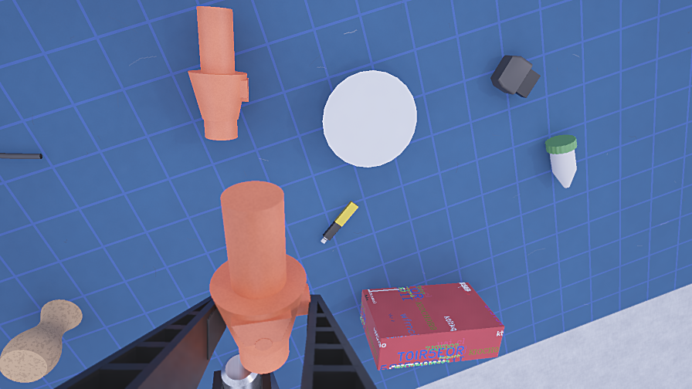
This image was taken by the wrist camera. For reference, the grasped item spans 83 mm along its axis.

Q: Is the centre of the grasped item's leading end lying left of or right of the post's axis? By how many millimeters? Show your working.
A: Leading end at (264, 352), post at (239, 366)
Gap along the axis ≈ 3.3 mm
Pushed straight on, it lands at (265, 357)
Its miss has a component of 26.5 px right
Scale that way ≈ 2.31 px/mm
Offset = 26.5 / 2.31 = 11.5 mm
=> right, 11.5 mm

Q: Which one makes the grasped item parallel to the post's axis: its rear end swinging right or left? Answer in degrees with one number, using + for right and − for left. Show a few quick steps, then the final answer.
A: Leading end at (264, 352)
50 mm back along its center line: (258, 267)
If it were straight, that would be at (257, 275)
The difference has a component of 2.5 px right
At about 2.66 px/mm, that's 2.5 / 2.66 = 0.9 mm
Its rear end leans asin(0.9 / 50) = 1° that way, so its leading end points left
=> -1

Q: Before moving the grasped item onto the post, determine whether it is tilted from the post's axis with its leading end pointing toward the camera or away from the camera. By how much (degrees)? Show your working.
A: Leading end at (264, 352)
50 mm back along its center line: (258, 267)
If it were straight, that would be at (257, 275)
The difference has a component of 7.8 px away from the camera
At about 1.86 px/mm, that's 7.8 / 1.86 = 4.2 mm
Its rear end leans asin(4.2 / 50) = 5° that way, so its leading end points toward the camera
=> toward, 5 deg

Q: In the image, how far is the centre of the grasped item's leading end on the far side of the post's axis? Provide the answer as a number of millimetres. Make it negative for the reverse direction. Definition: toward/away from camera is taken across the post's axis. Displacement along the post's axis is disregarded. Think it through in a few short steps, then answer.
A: Leading end at (264, 352), post at (239, 366)
Gap along the axis ≈ 3.3 mm
Pushed straight on, it lands at (265, 357)
Its miss has a component of 3.7 px away from the camera
Scale that way ≈ 1.97 px/mm
Offset = 3.7 / 1.97 = 1.9 mm
=> 1.9

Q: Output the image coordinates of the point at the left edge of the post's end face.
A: (225, 370)

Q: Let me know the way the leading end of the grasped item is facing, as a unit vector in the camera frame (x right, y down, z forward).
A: [-0.05, 0.87, 0.49]

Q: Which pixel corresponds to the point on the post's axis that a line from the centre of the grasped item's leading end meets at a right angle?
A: (239, 362)

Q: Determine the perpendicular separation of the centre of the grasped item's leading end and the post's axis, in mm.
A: 11.6 mm

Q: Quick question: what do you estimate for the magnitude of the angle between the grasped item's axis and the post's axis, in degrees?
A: 5 deg
